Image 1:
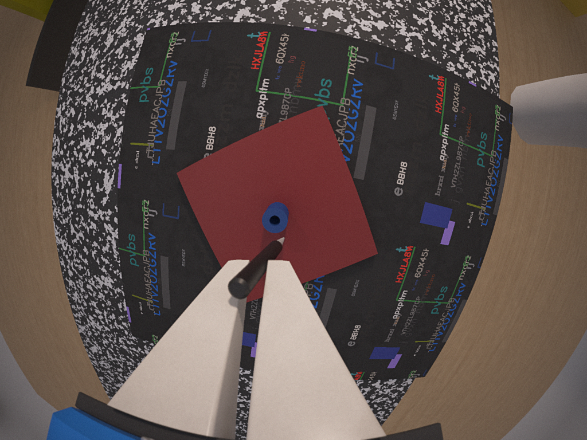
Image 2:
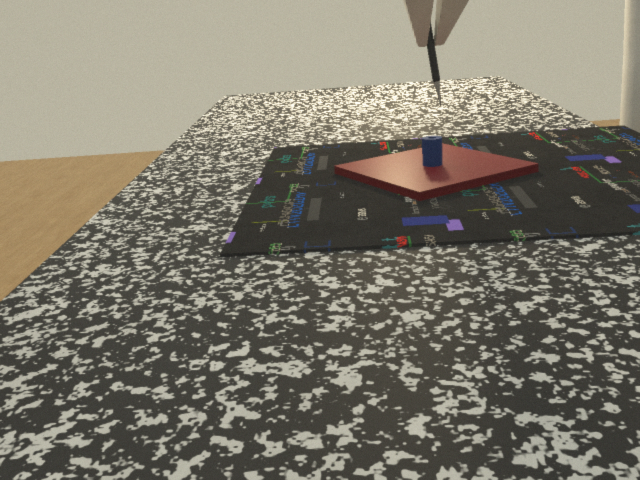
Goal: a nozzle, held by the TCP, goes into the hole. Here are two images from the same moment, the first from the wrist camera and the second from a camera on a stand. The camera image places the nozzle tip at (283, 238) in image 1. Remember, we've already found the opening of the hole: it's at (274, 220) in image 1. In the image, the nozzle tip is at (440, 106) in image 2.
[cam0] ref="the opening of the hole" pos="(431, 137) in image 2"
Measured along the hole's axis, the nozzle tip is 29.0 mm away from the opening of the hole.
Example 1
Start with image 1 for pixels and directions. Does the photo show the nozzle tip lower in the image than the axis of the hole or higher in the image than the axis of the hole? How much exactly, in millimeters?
lower, 4.2 mm
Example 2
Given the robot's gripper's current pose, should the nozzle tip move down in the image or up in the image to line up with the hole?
up
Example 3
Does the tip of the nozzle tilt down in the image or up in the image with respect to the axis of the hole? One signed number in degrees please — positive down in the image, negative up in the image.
7
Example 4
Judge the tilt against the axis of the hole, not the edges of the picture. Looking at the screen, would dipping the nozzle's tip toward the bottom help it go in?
No
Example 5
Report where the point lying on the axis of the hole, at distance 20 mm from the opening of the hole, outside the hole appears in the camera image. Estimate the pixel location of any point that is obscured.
(272, 227)
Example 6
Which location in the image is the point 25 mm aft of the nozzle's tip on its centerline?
(275, 247)
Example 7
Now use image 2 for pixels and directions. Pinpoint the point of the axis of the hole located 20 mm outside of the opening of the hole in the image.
(431, 116)
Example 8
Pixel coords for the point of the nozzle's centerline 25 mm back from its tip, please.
(436, 79)
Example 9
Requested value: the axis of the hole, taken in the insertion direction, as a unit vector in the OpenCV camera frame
[0.07, 0.94, 0.32]
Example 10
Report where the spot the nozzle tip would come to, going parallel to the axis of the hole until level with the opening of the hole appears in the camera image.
(441, 137)
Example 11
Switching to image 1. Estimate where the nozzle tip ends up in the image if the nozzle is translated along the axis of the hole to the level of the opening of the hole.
(285, 226)
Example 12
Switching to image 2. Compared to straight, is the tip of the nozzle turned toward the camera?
Yes
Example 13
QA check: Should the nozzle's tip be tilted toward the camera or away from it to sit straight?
The tip should be tilted 5° away from the camera.
